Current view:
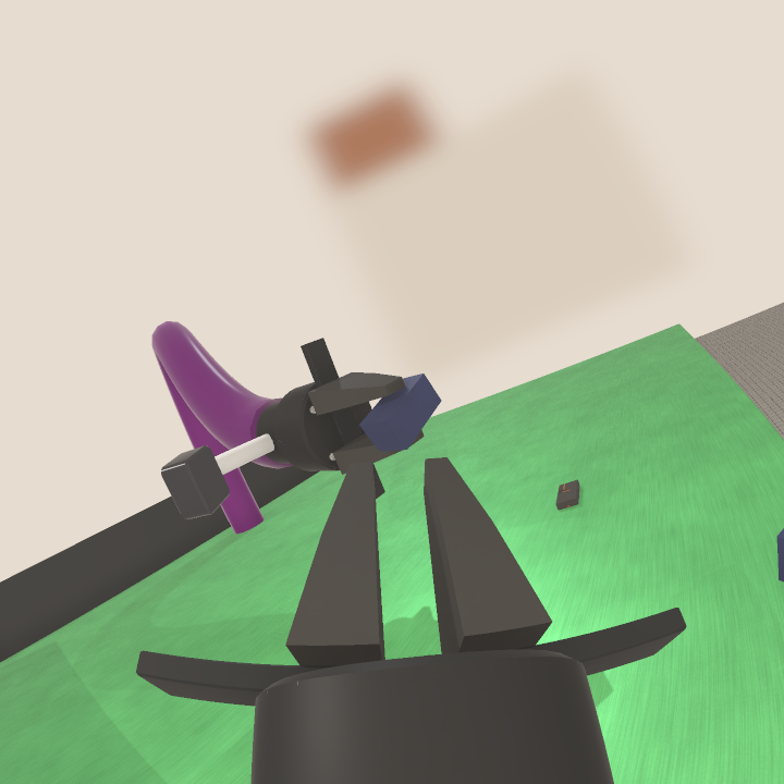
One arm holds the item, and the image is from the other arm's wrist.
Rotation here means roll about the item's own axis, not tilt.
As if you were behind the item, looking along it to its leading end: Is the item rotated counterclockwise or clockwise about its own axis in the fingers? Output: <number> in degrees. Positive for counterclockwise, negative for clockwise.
-18

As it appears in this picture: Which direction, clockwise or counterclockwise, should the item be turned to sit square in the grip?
clockwise

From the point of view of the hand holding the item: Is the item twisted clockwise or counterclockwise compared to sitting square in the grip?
clockwise

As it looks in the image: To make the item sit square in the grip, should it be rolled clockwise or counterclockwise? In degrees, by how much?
18° clockwise

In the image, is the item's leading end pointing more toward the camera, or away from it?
toward
